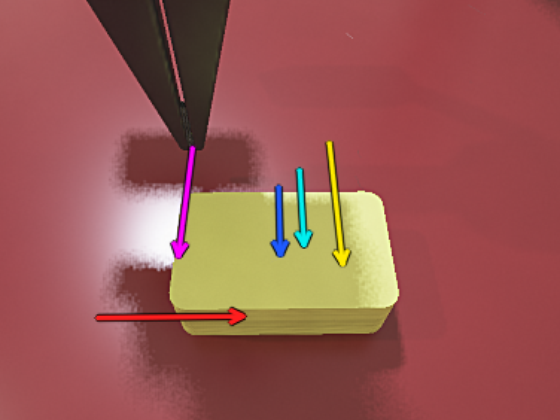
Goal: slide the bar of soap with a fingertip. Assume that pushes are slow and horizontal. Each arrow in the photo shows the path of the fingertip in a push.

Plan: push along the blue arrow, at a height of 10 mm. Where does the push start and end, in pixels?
From [278, 187] to [280, 254]

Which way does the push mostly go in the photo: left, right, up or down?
down

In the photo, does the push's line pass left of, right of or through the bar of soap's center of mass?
Through it

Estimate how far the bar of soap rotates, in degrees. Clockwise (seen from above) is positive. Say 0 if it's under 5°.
0
